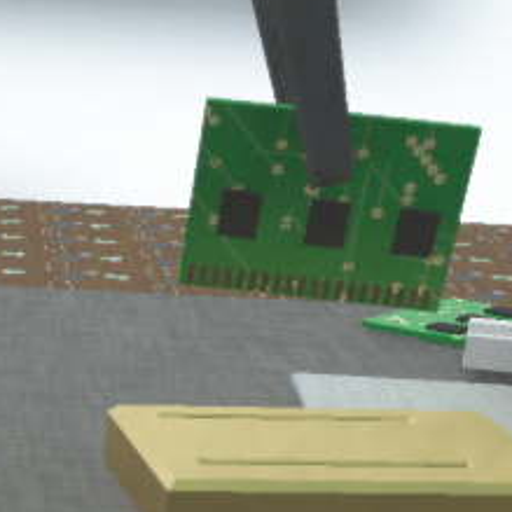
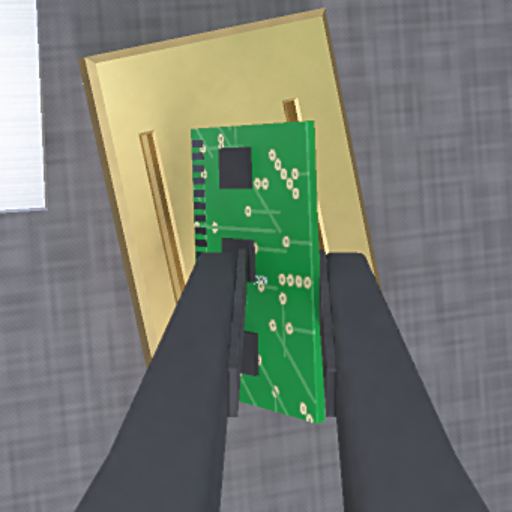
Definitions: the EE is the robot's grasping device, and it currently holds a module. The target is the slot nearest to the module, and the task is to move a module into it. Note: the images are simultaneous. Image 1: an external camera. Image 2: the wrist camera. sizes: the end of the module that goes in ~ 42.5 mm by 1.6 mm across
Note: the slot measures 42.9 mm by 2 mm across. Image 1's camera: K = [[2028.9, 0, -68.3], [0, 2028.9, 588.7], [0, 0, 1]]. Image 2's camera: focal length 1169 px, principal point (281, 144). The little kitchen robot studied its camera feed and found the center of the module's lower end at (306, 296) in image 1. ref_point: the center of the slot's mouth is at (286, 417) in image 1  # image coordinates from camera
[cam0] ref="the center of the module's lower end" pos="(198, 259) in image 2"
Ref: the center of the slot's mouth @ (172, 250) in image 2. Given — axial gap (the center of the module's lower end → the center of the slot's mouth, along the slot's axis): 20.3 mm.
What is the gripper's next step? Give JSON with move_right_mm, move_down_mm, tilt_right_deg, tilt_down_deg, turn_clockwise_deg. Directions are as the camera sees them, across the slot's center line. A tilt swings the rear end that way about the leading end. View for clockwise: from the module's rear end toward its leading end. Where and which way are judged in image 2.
{"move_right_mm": 0.2, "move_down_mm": 1.1, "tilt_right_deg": -17, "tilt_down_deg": 3, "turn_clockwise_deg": -12}
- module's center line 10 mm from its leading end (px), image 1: (317, 241)
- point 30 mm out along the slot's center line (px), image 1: (306, 237)
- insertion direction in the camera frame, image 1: [-0.05, 0.94, 0.33]
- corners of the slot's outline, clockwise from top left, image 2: (141, 135), (152, 133), (202, 363), (192, 366)
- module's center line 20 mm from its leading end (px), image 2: (267, 266)
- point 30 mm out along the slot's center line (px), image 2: (215, 274)
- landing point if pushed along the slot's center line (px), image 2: (171, 244)
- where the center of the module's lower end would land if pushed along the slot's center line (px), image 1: (293, 417)
